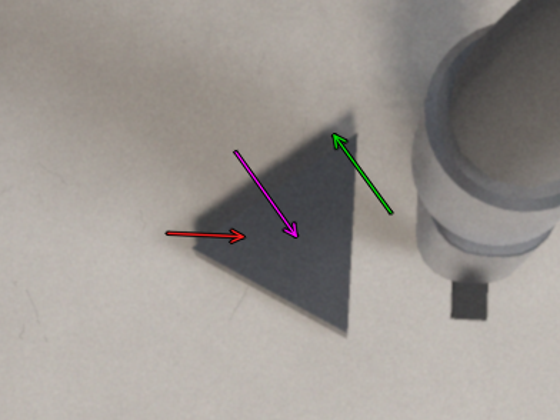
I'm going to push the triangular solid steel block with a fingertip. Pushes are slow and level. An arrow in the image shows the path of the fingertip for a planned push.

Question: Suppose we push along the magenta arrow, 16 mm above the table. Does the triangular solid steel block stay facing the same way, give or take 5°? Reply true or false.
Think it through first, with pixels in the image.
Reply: The push goes from (235, 152) to (295, 235).
In the image, it goes mostly down.
The center of mass is at (299, 241).
The push's line passes through the center of mass.
Pushing down, through the center of mass, slides it with almost no turn.
Answer: true
